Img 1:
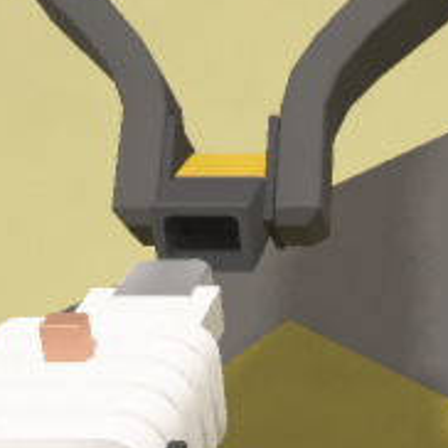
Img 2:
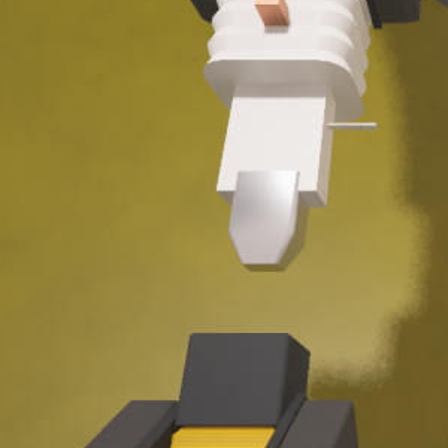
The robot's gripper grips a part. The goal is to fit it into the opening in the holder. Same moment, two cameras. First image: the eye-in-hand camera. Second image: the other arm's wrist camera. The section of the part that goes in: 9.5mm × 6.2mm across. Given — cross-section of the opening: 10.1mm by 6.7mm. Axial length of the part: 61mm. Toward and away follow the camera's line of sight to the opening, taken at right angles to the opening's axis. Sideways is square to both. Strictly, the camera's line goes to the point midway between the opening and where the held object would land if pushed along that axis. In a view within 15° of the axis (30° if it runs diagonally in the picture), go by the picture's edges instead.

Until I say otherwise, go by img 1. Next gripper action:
It's lined up and straight, so slide it straight in.
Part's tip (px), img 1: [182, 271]
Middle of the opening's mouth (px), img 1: [202, 239]
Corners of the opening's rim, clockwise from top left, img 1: [162, 215], [238, 215], [242, 262], [168, 262]
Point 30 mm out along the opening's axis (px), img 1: [139, 339]
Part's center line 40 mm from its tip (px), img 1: [74, 444]
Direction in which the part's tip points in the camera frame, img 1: [0.01, -0.40, 0.92]
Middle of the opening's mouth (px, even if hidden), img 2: [253, 342]
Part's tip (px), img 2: [263, 267]
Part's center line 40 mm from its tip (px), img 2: [294, 40]
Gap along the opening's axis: 11.0 mm
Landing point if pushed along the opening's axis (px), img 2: [253, 342]
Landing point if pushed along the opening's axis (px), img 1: [202, 239]
